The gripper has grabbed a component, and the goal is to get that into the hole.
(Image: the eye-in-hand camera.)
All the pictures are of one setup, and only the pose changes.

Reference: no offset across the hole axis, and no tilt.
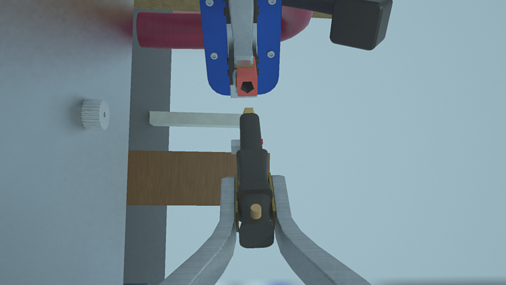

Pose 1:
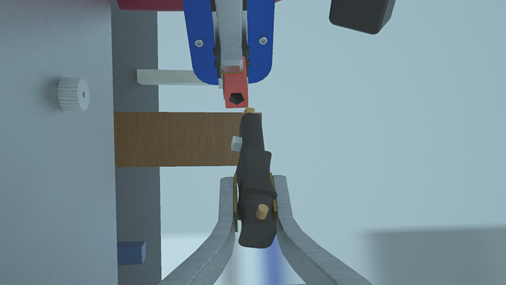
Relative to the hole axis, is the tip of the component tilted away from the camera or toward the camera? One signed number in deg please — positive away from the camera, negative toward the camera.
+8
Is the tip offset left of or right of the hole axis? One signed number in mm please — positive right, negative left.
+4.7
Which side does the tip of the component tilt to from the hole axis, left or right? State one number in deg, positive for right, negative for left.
+1
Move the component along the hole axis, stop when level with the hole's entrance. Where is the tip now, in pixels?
(249, 109)

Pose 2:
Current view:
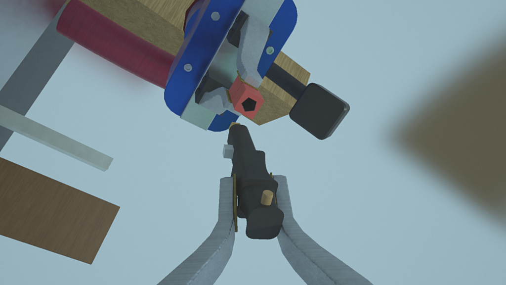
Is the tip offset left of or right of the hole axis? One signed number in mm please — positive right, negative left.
-8.4
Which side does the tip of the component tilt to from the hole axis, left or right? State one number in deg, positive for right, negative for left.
-1
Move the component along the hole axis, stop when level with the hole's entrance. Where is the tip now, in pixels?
(234, 126)

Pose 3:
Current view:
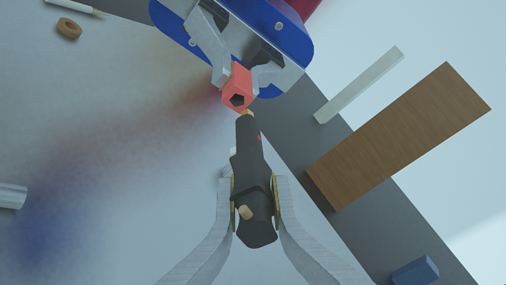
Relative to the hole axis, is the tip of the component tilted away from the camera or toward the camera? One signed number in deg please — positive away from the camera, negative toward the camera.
+1
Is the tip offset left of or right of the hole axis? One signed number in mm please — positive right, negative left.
+3.5
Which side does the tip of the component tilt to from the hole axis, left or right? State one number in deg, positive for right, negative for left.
-1
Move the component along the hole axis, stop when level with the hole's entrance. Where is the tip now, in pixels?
(246, 113)

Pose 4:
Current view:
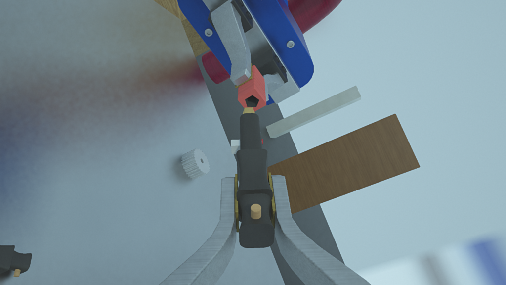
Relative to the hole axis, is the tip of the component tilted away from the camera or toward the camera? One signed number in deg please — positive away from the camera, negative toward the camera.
0
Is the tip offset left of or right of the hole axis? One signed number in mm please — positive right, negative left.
-1.4
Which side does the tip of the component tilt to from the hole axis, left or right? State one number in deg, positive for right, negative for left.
-2
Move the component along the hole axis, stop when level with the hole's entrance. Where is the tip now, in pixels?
(248, 98)

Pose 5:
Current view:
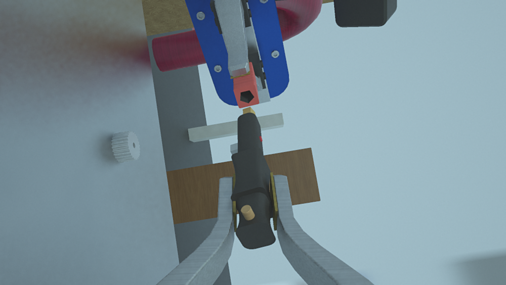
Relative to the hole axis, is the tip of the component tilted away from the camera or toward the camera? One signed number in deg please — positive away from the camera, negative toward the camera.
-1
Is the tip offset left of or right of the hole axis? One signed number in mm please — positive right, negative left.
+0.2
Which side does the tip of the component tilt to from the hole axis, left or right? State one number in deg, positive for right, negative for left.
+1
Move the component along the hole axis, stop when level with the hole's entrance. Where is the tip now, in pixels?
(247, 99)

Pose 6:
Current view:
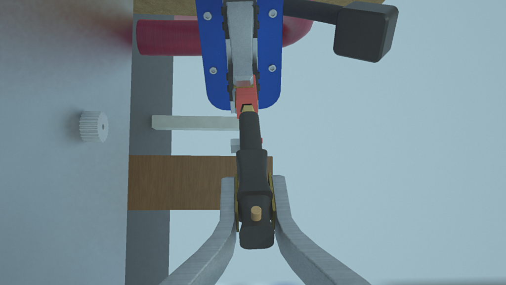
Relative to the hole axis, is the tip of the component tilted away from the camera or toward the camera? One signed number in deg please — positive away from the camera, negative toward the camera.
-2
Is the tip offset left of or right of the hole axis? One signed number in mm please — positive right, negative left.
+0.4
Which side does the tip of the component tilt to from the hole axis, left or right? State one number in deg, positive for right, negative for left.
0
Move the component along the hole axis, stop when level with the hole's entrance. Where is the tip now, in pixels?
(247, 100)

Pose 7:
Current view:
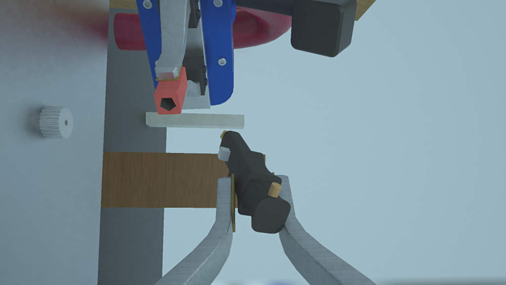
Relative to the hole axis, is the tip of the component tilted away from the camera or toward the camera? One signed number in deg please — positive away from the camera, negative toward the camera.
+18
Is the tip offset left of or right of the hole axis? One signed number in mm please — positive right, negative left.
+25.0
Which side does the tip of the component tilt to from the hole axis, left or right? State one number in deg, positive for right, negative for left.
-9
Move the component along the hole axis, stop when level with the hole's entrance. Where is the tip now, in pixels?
(226, 134)
